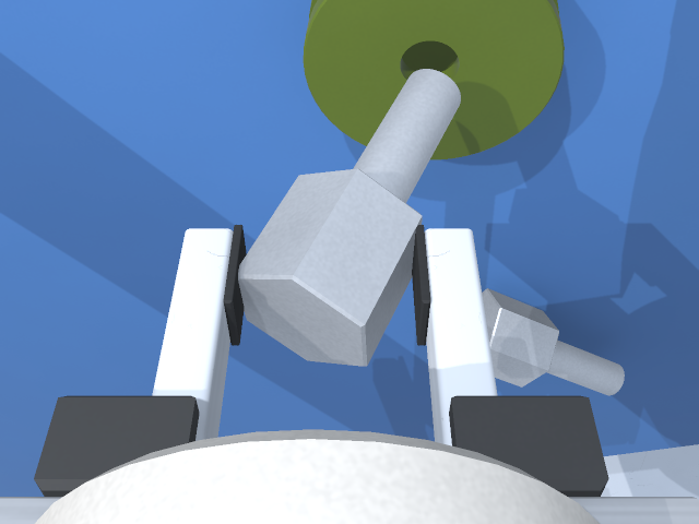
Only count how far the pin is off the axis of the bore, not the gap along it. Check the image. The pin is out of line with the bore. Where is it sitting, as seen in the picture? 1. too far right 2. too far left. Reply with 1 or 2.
1
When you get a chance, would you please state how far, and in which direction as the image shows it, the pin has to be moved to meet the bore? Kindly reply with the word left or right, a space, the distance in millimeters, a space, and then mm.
left 0.9 mm
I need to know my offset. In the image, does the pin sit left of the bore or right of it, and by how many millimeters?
Right of it, 0.9 mm
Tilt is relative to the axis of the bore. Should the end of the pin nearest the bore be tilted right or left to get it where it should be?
left
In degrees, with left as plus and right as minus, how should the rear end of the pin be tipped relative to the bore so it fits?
-21°
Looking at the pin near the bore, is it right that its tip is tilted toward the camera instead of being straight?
Yes
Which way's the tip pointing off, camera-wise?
Toward the camera.
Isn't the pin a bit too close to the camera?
Yes
